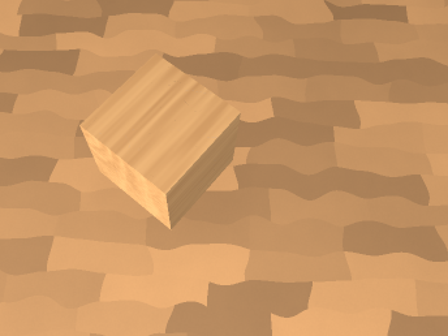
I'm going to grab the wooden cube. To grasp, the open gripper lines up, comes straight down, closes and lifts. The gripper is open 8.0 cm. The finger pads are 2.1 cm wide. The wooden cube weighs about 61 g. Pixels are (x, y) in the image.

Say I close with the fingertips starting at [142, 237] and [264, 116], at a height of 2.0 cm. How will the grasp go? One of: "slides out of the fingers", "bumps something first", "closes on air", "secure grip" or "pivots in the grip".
secure grip
